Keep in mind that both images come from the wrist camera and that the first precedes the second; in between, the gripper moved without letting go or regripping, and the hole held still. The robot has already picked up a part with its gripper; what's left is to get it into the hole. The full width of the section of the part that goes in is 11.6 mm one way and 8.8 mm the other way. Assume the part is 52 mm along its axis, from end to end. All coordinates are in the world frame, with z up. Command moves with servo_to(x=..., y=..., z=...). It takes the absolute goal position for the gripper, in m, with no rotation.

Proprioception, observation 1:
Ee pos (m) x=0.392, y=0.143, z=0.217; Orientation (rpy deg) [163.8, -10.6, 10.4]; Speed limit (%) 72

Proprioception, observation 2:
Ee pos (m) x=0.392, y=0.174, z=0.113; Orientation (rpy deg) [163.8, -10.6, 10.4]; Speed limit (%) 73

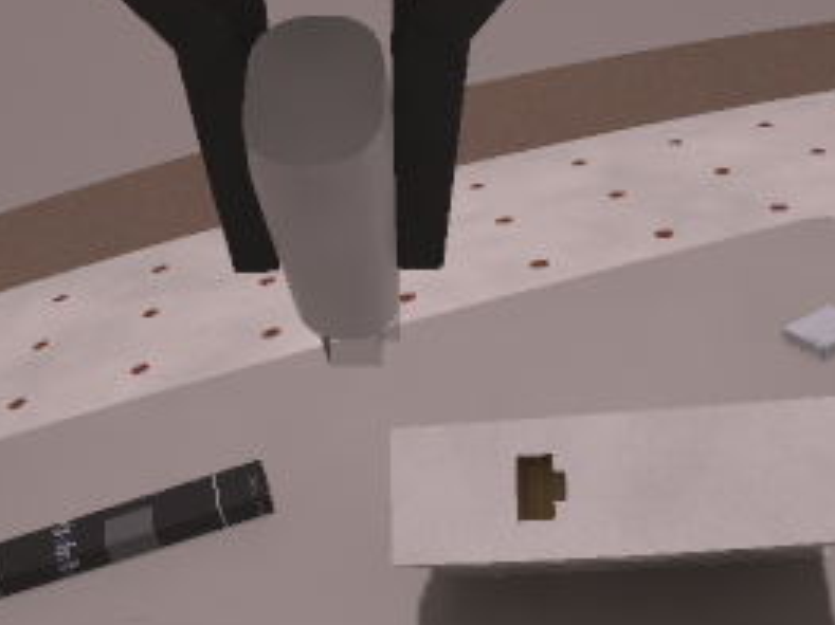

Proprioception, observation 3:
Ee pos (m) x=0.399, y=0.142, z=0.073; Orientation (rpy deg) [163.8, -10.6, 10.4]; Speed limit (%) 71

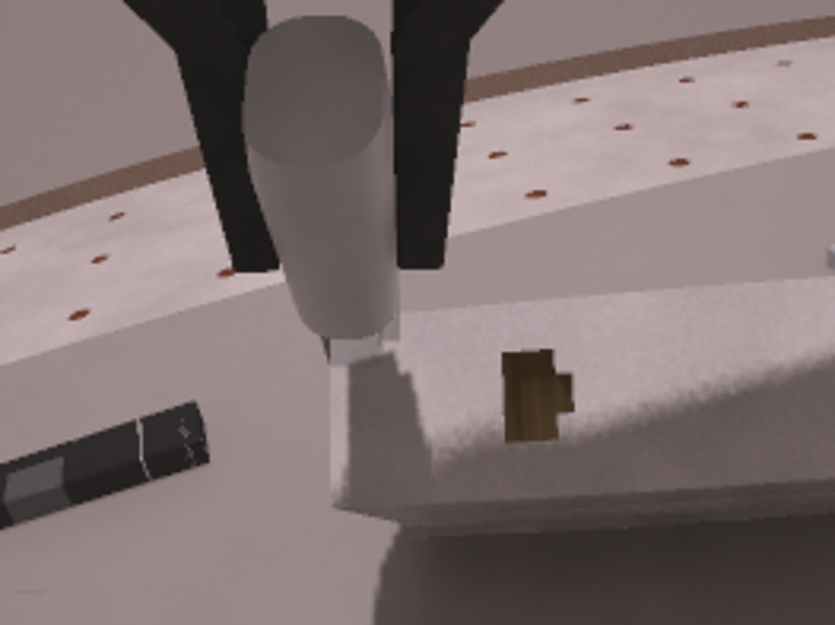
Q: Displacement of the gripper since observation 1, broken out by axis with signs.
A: x=0.007, y=-0.001, z=-0.144

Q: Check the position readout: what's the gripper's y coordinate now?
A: 0.142
